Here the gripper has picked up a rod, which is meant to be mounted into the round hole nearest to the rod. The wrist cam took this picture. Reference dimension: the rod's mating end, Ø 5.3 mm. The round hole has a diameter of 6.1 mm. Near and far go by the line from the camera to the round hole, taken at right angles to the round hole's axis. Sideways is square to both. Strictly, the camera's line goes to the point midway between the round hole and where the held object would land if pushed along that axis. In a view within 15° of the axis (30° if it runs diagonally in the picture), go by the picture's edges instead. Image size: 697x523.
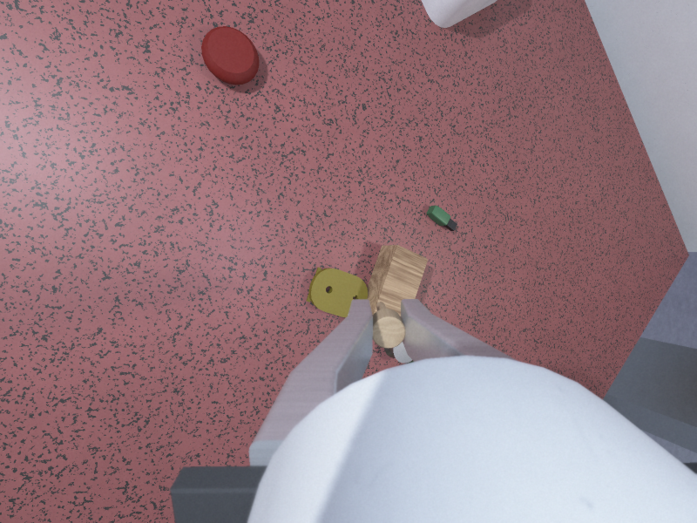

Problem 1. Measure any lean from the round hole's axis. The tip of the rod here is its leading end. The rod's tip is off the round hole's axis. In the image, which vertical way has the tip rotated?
Up
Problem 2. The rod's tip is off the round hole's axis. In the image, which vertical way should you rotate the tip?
Down
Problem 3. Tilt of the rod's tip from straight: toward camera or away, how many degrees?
Away, 17.5°
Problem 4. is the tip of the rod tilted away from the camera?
yes
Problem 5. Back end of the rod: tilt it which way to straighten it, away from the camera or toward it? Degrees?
Away from the camera, 17.5°
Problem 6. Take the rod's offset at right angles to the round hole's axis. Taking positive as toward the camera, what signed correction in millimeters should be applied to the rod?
+3 mm
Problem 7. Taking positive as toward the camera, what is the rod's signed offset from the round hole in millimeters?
-3 mm
